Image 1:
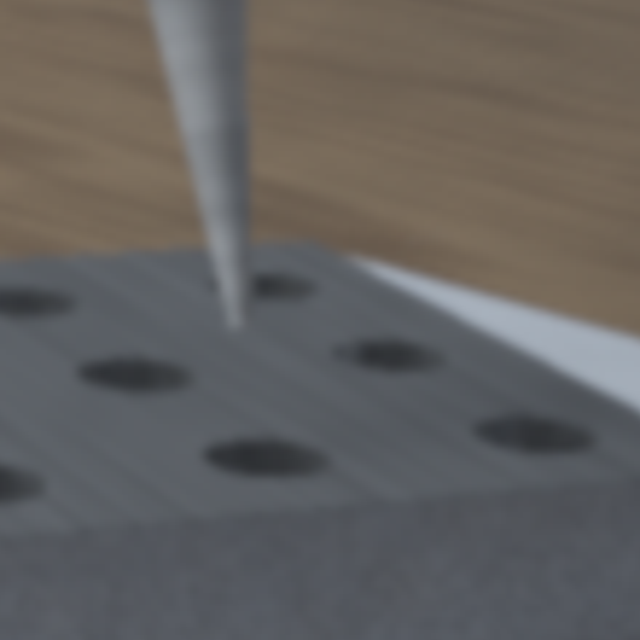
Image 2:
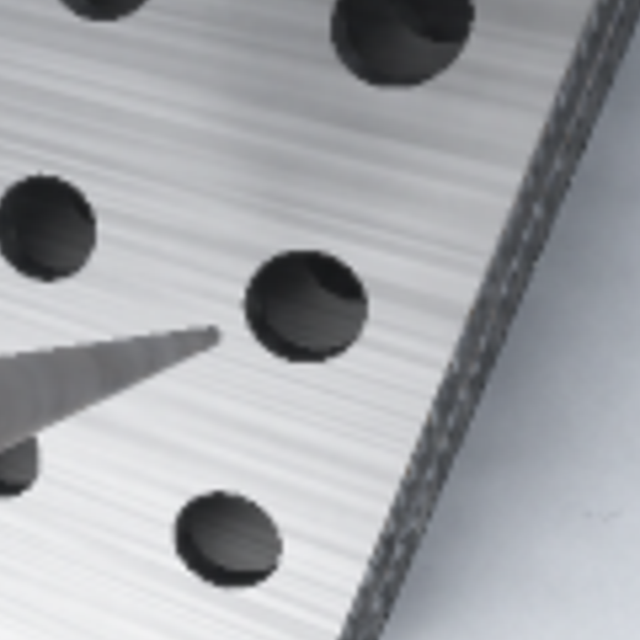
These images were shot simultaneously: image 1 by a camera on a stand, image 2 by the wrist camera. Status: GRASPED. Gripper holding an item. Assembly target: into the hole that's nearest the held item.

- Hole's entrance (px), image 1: (267, 458)
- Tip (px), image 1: (242, 326)
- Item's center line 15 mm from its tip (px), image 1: (220, 167)
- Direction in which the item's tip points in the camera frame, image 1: [0.13, 0.99, -0.08]
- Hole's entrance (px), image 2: (304, 307)
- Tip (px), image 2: (213, 336)
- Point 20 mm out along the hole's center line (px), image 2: (235, 375)
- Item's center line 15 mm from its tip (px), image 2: (102, 369)
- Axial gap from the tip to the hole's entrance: 11 mm
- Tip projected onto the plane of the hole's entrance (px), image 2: (252, 299)
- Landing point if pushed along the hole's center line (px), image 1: (234, 443)
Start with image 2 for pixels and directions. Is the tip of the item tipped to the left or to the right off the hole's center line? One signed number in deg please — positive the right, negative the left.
22
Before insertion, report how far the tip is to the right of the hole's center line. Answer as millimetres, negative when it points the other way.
-5
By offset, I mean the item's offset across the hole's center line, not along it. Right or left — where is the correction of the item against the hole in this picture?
Right
